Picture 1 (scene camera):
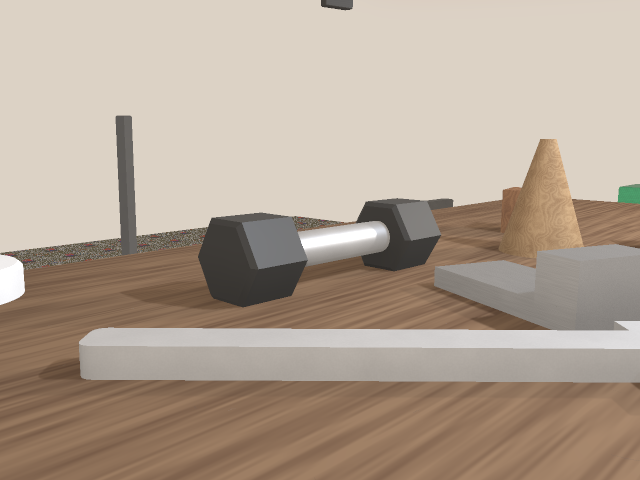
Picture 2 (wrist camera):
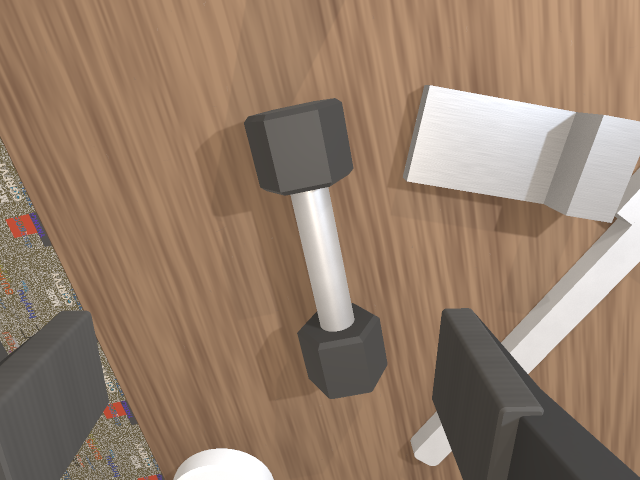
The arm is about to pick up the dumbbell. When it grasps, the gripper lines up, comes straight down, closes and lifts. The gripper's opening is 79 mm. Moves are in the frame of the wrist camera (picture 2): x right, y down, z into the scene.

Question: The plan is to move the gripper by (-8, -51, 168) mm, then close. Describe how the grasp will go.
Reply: It slips out of the fingers as they lift.
